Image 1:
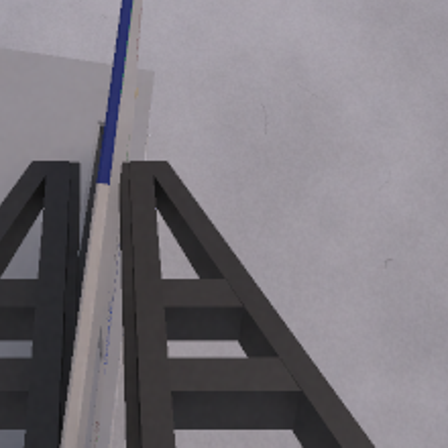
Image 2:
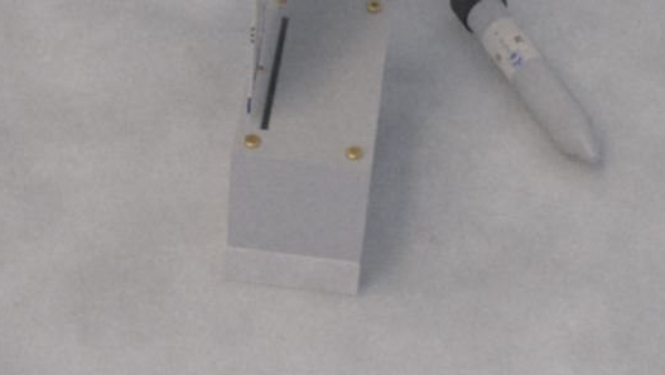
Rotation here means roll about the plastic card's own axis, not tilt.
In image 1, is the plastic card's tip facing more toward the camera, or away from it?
Away
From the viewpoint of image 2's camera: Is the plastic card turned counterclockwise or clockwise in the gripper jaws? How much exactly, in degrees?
8° clockwise
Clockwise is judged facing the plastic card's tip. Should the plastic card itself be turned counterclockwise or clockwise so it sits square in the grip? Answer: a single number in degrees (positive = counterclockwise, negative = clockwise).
-8
